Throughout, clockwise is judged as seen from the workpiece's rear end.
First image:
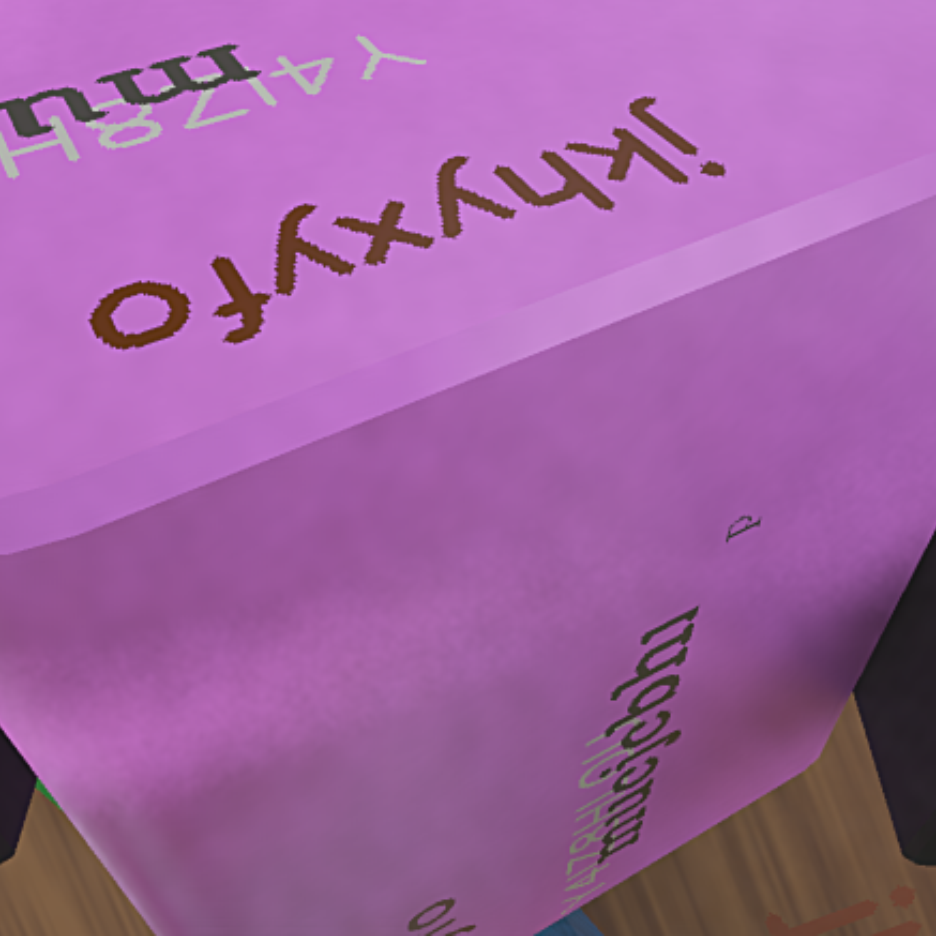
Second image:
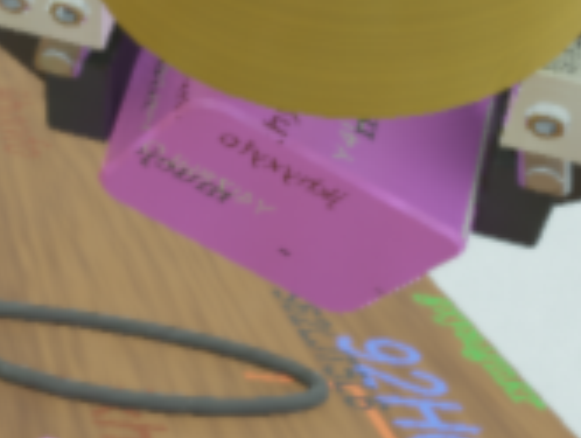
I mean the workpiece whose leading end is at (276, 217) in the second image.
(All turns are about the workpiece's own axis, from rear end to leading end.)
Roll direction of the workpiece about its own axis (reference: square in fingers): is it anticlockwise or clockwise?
Anticlockwise
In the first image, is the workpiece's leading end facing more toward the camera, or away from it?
Away
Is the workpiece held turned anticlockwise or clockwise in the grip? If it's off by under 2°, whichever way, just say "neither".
Anticlockwise
